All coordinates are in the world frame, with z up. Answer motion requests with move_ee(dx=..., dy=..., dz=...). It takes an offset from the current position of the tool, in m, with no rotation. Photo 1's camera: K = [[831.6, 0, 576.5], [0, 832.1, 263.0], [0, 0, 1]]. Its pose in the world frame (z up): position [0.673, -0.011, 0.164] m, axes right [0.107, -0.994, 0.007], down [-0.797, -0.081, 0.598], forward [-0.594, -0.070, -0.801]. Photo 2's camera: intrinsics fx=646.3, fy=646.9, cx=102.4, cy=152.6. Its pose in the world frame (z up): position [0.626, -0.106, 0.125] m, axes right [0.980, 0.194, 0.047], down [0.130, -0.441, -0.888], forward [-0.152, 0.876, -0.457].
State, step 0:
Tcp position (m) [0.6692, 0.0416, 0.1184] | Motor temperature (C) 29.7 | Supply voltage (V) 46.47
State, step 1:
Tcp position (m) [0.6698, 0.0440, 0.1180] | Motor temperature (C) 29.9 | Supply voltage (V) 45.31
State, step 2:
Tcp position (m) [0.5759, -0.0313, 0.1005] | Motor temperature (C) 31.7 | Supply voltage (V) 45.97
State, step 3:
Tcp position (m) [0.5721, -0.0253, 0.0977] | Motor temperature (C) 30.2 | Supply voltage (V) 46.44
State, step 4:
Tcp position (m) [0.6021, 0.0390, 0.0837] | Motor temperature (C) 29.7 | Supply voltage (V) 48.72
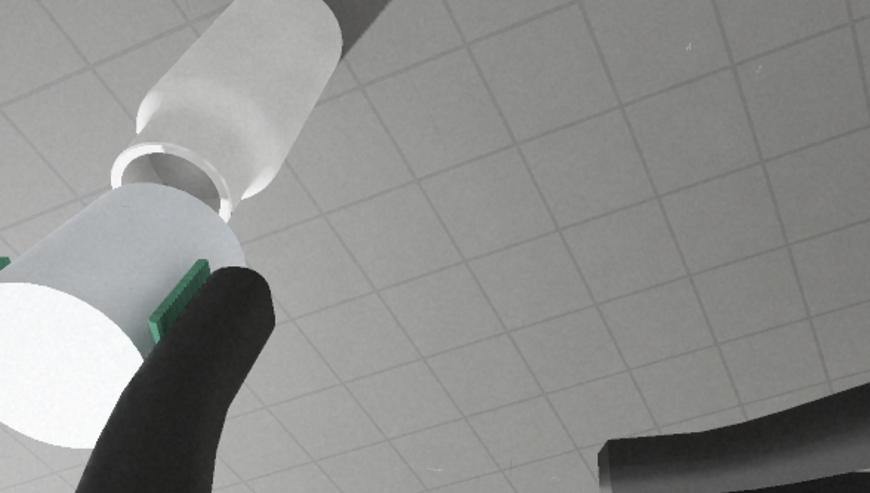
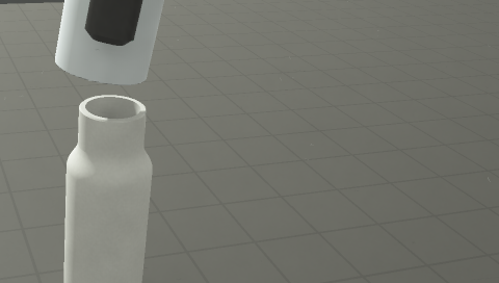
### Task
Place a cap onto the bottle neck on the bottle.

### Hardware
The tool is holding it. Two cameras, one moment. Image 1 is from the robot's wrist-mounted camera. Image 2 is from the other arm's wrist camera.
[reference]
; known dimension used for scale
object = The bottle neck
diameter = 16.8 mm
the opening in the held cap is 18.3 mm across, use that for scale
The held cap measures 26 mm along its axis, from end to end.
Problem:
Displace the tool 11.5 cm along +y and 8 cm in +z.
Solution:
move_ee(dx=0.0000, dy=0.1150, dz=0.0800)

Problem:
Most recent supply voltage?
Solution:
48.72 V

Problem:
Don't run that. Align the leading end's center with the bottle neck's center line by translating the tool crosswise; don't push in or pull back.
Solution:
move_ee(dx=0.0030, dy=0.0028, dz=0.0000)
